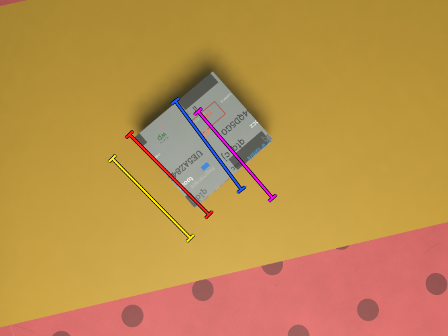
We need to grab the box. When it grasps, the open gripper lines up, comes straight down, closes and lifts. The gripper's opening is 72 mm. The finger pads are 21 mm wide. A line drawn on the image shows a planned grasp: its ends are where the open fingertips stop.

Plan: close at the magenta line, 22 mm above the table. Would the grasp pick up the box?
No
